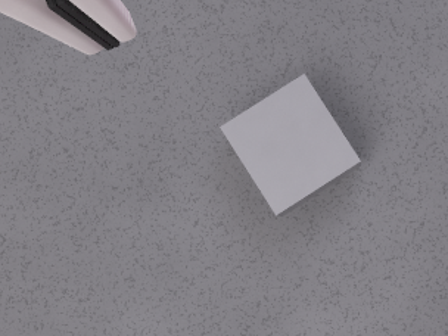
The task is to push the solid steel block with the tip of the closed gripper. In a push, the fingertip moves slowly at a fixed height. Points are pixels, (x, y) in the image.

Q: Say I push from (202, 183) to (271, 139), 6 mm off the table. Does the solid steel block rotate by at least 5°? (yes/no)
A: yes
